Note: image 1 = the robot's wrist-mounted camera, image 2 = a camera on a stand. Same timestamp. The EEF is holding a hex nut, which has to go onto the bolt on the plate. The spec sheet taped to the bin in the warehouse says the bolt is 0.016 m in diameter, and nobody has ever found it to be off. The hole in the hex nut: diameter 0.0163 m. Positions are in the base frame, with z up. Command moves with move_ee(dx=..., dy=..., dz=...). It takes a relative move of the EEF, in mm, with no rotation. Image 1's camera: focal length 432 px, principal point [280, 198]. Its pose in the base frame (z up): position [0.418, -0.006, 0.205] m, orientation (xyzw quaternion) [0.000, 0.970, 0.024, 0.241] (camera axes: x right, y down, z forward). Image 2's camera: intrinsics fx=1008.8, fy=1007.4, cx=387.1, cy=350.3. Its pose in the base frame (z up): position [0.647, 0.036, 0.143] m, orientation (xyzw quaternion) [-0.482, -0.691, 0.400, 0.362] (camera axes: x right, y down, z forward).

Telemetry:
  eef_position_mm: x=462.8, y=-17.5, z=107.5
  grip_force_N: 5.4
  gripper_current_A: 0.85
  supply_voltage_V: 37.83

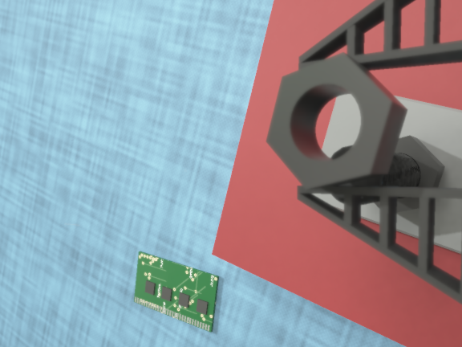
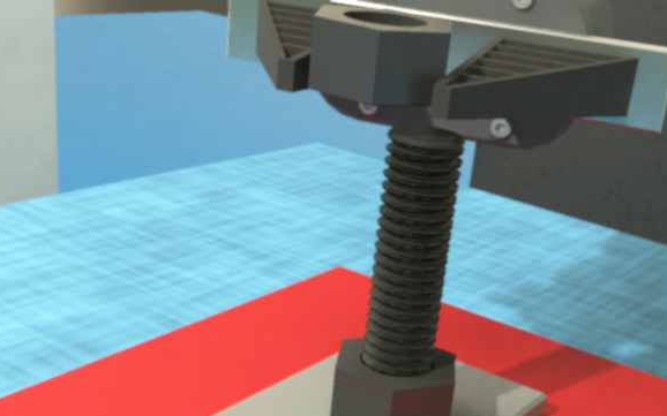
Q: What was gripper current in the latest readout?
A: 0.85 A
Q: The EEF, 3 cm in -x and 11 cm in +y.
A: move_ee(dx=-30.0, dy=110.0, dz=0.0)
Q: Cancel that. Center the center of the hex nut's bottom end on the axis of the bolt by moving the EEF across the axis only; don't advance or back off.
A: move_ee(dx=0.8, dy=11.2, dz=0.0)
